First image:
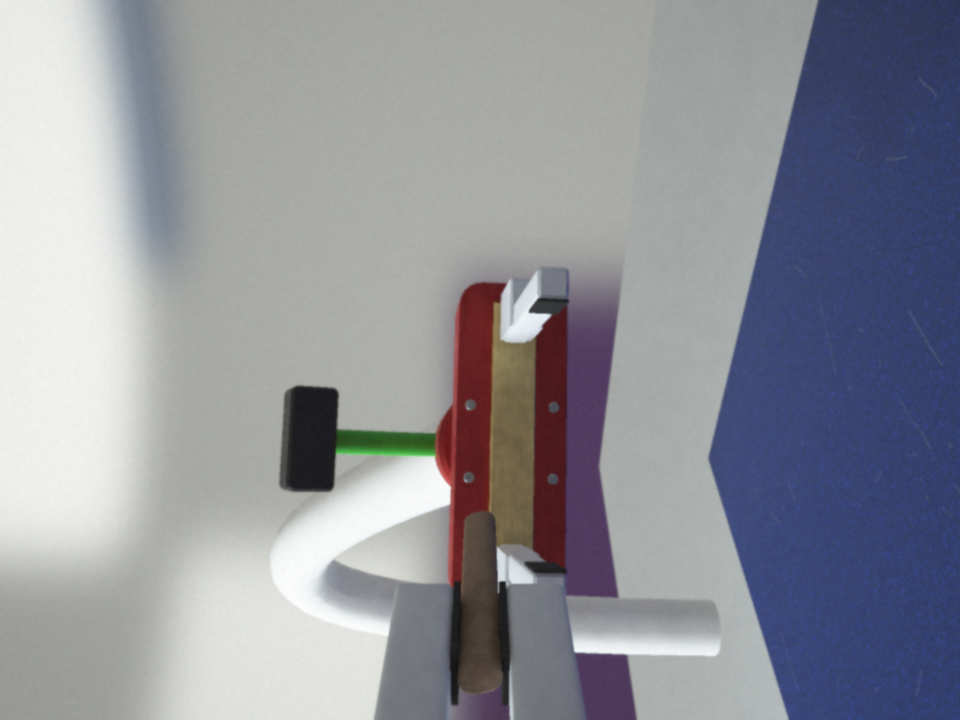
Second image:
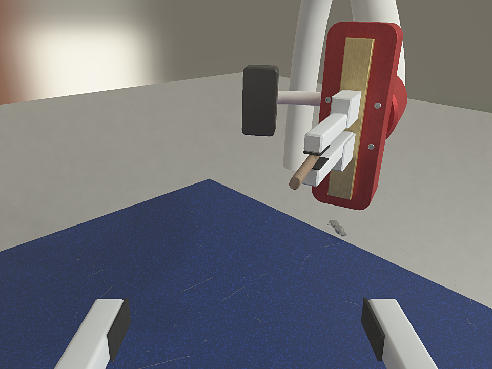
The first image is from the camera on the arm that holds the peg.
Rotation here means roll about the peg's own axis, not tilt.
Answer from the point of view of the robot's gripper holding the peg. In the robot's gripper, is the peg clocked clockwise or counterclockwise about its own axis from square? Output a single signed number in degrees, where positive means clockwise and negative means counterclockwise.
-16

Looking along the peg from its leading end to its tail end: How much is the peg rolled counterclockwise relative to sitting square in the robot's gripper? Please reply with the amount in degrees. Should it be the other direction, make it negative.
-16

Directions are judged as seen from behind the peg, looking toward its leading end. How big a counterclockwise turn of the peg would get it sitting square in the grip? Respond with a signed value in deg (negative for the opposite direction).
-16

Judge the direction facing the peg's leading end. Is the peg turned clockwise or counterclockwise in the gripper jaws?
clockwise
